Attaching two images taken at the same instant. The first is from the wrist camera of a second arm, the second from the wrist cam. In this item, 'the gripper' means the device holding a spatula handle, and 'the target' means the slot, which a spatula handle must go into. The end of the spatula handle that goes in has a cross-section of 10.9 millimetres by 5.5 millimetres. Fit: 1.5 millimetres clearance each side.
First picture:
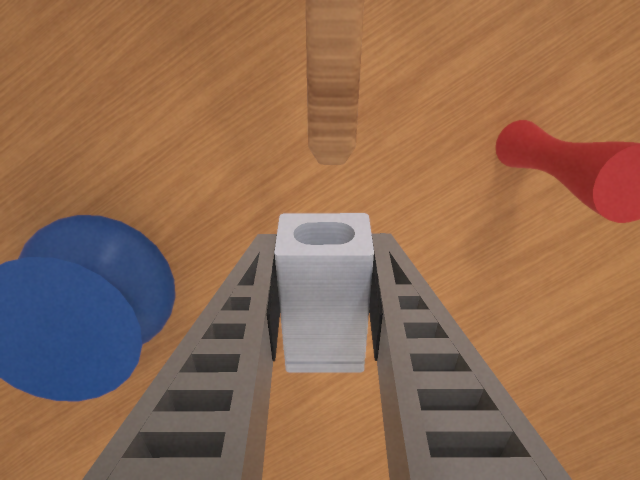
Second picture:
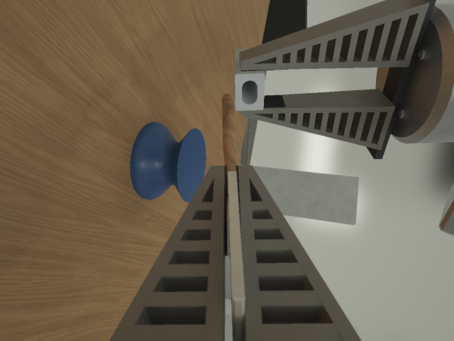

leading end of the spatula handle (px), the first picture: (331, 161)
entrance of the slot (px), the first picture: (324, 233)
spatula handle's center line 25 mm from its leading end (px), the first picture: (333, 48)
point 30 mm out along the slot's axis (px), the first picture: (323, 103)
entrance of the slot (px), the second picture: (249, 92)
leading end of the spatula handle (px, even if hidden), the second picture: (227, 100)
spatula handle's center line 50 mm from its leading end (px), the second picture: (230, 156)
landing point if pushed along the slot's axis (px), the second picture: (227, 90)
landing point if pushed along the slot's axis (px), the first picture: (331, 203)
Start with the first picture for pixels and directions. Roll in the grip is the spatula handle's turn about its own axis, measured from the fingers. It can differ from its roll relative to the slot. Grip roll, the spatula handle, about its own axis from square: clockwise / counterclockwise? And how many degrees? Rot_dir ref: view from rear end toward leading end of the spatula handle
0 degrees
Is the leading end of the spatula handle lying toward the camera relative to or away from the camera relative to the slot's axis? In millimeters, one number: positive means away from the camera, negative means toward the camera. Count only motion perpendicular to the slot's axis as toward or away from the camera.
12.1
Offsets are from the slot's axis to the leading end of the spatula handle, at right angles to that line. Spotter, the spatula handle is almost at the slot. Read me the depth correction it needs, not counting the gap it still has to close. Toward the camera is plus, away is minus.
+12.1 mm
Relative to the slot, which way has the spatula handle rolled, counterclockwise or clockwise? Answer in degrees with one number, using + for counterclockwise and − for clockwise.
-1
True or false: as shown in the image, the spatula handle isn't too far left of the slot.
True
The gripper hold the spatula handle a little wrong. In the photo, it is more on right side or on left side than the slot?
Right side
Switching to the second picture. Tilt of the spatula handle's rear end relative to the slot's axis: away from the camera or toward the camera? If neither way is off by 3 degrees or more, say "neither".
neither
